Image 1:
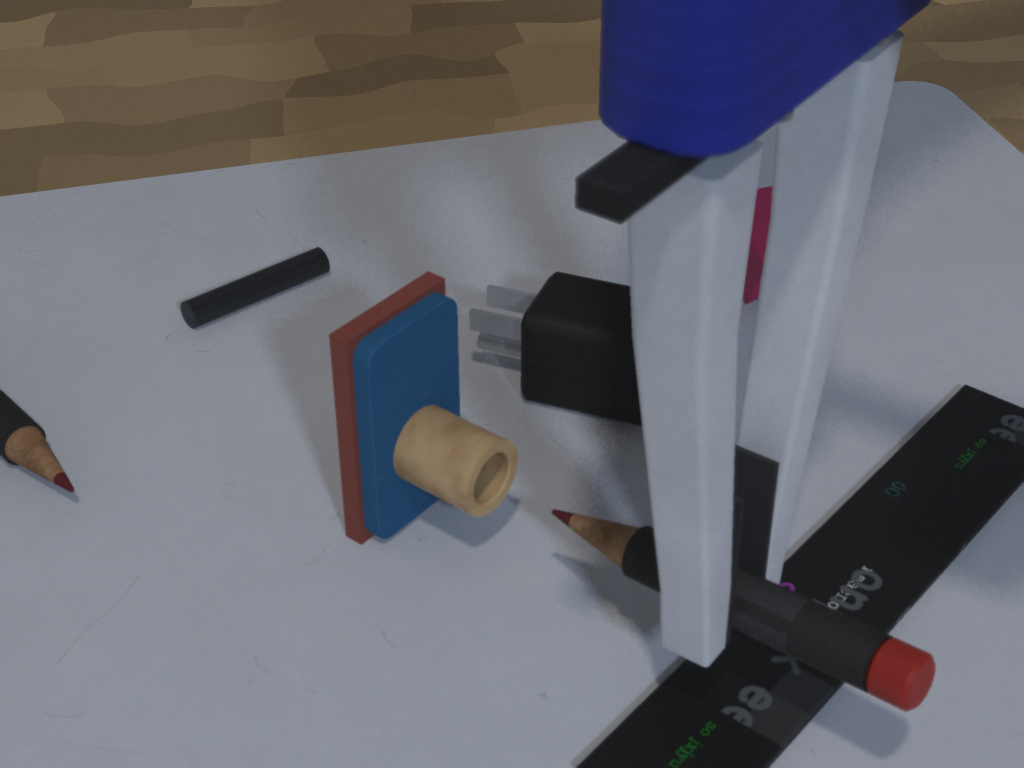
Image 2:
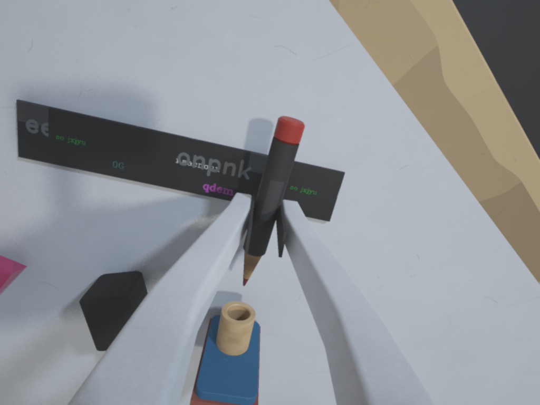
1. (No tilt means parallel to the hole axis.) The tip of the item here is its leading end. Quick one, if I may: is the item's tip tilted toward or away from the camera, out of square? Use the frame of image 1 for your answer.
Away
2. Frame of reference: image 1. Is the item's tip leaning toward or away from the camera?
It's leaning away from the camera.
